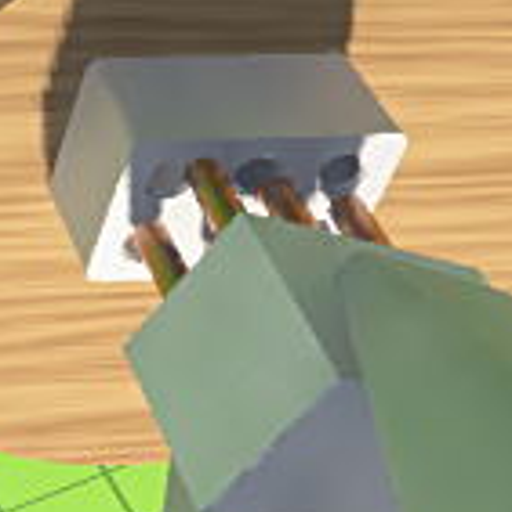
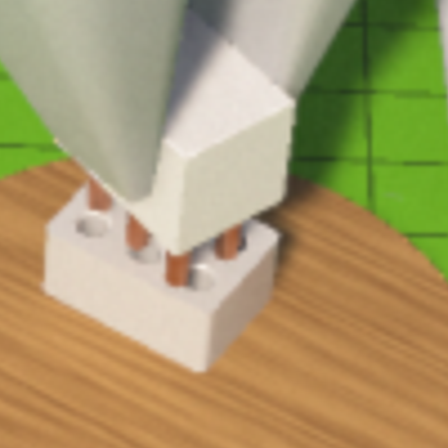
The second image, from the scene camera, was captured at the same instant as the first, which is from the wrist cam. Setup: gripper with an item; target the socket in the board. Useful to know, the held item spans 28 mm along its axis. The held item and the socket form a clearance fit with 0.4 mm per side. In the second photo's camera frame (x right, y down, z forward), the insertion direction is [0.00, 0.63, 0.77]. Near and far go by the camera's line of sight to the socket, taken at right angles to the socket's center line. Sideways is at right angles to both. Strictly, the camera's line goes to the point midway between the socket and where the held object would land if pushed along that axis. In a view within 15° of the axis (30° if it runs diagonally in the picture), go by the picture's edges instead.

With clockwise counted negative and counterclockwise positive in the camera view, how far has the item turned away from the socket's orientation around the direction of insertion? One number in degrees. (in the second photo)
-19°
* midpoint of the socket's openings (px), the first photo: [243, 209]
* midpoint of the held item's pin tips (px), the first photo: [247, 219]
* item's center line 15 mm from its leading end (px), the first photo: [321, 347]
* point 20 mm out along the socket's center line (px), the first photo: [345, 382]
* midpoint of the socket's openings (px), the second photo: [162, 232]
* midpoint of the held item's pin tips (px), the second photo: [162, 228]
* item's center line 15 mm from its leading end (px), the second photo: [169, 145]
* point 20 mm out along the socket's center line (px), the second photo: [172, 120]
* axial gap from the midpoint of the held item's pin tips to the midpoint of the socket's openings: 1 mm
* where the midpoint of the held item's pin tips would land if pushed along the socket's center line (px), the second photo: [161, 233]
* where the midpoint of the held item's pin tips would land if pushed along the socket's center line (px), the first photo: [242, 211]
